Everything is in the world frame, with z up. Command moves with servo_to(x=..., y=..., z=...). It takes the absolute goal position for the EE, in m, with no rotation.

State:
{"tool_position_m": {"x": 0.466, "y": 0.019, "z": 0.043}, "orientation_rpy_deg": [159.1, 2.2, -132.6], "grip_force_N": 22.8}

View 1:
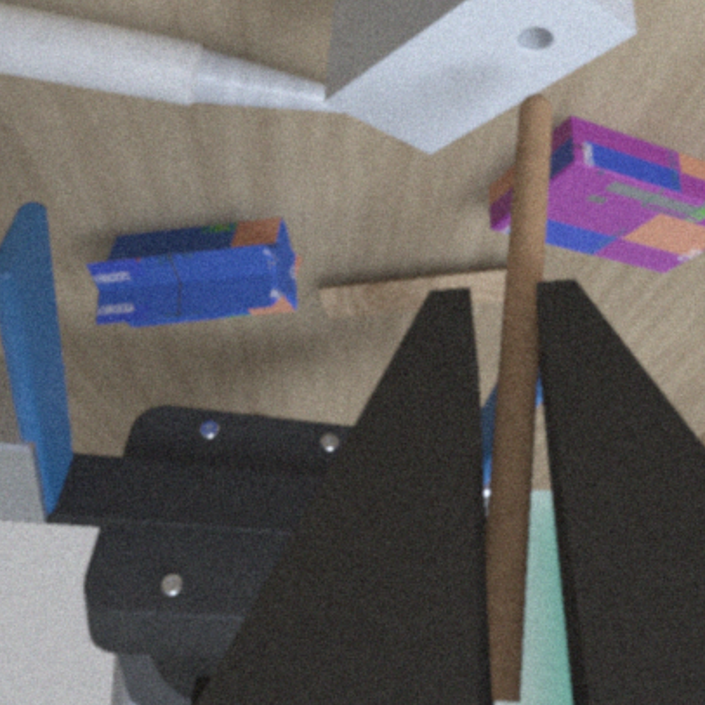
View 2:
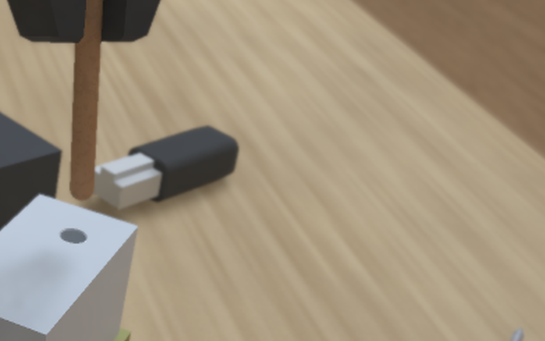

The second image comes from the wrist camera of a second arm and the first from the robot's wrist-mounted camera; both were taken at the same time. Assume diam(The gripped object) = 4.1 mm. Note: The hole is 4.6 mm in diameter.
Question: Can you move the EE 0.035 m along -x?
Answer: servo_to(x=0.431, y=0.019, z=0.043)
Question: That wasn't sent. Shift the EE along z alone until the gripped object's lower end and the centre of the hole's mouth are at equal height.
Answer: servo_to(x=0.466, y=0.019, z=0.035)
